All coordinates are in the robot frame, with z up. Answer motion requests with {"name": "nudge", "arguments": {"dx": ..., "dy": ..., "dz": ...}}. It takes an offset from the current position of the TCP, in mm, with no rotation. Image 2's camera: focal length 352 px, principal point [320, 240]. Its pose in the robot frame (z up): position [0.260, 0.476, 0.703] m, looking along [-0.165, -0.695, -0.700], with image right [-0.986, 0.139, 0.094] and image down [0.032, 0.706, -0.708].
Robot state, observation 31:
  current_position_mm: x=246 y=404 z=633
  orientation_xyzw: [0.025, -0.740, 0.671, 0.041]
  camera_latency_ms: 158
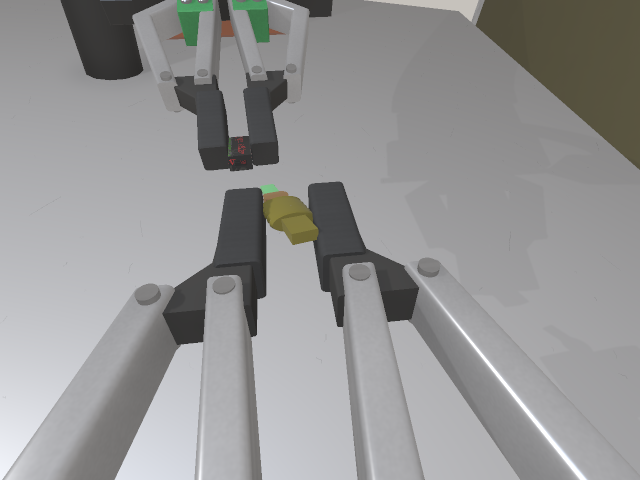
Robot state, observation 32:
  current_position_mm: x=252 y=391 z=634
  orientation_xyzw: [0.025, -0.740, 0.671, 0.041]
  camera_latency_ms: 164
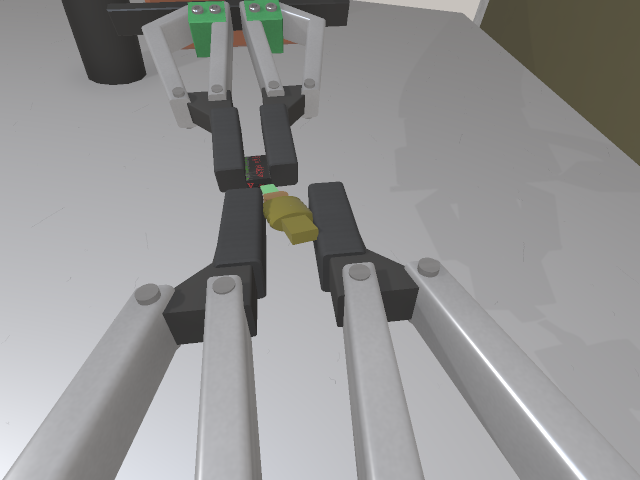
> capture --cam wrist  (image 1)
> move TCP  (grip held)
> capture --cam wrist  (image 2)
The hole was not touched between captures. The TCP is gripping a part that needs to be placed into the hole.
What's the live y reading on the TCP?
391
